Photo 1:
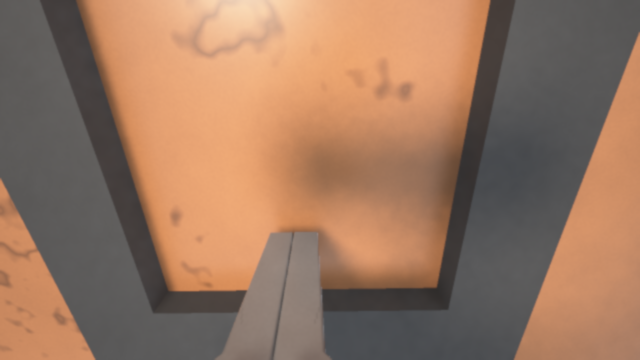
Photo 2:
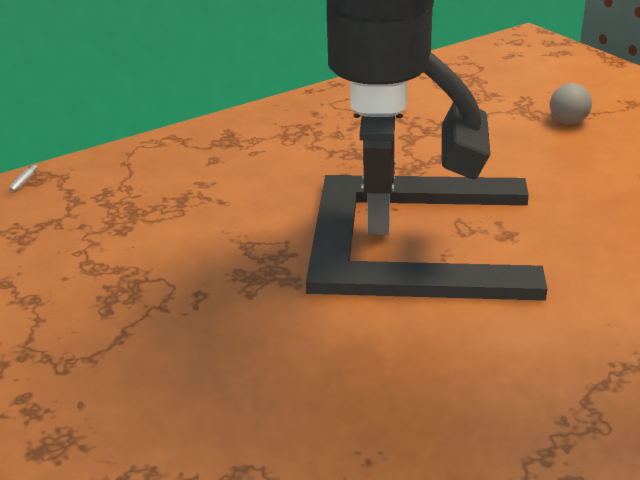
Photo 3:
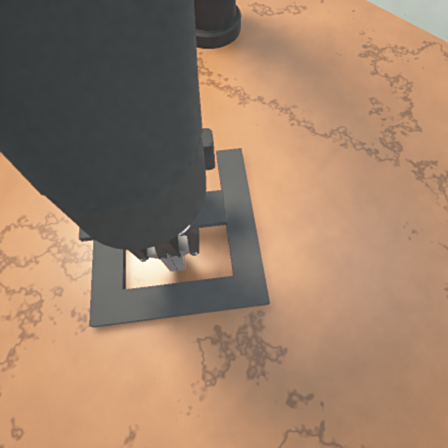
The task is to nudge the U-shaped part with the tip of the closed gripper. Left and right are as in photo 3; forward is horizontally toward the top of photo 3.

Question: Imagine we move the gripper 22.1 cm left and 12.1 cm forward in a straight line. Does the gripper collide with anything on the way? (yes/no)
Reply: yes
